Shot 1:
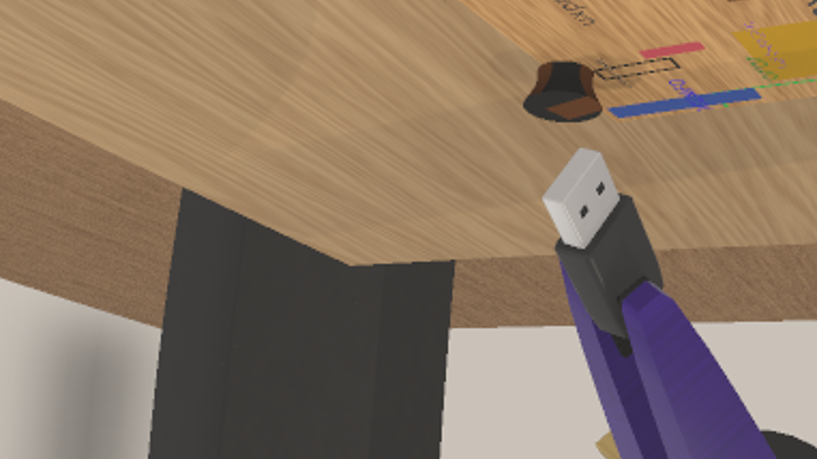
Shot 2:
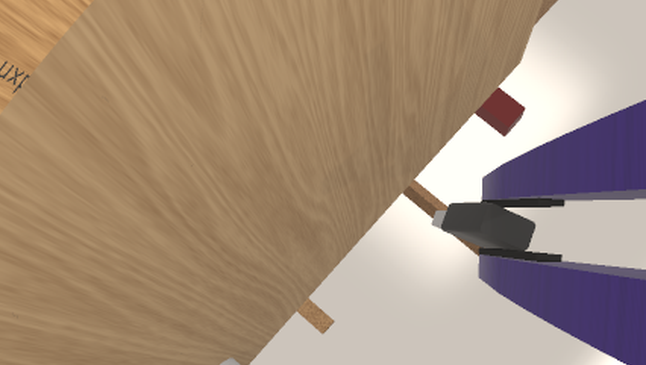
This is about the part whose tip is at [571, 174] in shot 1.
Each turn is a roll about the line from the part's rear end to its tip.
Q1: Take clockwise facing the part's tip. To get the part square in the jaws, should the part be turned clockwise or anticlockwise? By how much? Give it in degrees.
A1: Clockwise, 19.1 deg

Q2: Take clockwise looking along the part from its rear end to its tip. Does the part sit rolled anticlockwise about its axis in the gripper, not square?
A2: No

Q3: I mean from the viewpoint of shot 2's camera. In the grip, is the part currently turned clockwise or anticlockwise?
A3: Clockwise

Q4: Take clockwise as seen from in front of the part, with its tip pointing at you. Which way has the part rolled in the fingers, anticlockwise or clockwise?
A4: Anticlockwise
